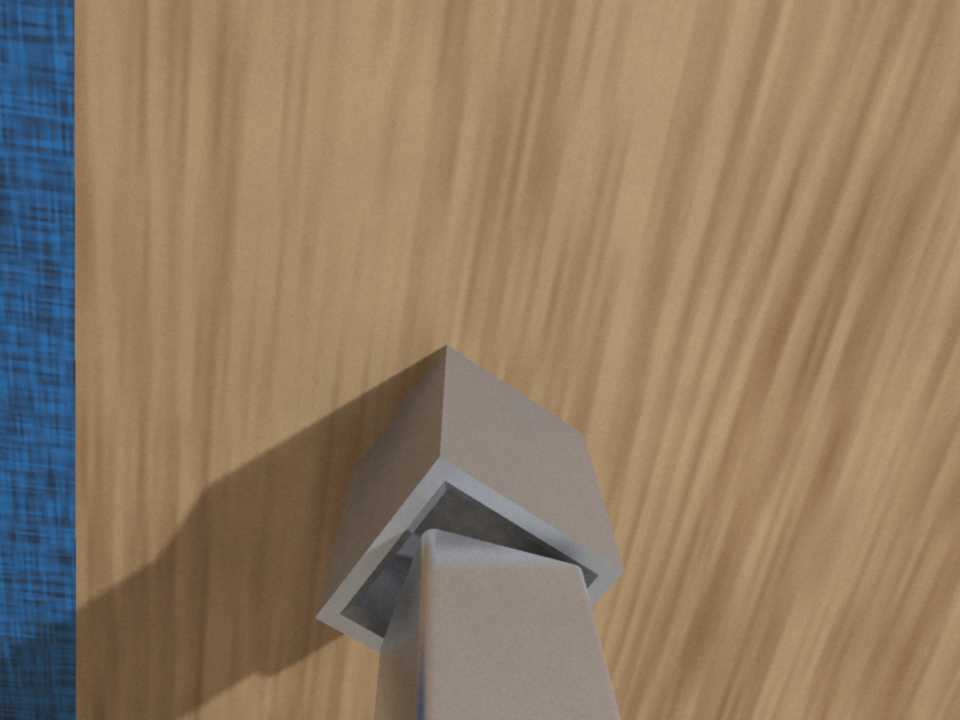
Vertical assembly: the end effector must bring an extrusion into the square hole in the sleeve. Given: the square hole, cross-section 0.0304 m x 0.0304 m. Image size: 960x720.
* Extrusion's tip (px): (479, 613)
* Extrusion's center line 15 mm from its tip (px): (483, 673)
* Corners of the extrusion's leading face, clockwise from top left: (424, 526), (586, 567), (529, 693), (376, 658)
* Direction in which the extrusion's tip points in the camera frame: [-0.05, -0.38, 0.93]
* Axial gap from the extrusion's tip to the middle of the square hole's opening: 3.6 mm
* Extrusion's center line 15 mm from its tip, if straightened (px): (481, 672)
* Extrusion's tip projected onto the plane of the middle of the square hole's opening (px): (479, 601)
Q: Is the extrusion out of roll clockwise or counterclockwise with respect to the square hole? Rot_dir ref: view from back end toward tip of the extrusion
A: Counterclockwise
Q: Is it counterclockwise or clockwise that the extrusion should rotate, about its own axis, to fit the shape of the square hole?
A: Clockwise
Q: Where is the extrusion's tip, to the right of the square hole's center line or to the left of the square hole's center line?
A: Right
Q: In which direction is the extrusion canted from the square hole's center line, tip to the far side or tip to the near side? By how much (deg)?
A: Near side, 1°
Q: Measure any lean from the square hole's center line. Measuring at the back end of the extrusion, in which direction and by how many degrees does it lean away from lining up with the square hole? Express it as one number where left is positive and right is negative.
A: -2°
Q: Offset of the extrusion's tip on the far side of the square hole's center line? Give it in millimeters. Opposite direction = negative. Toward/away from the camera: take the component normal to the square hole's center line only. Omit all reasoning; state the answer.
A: 1.5
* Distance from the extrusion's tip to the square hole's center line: 2.5 mm
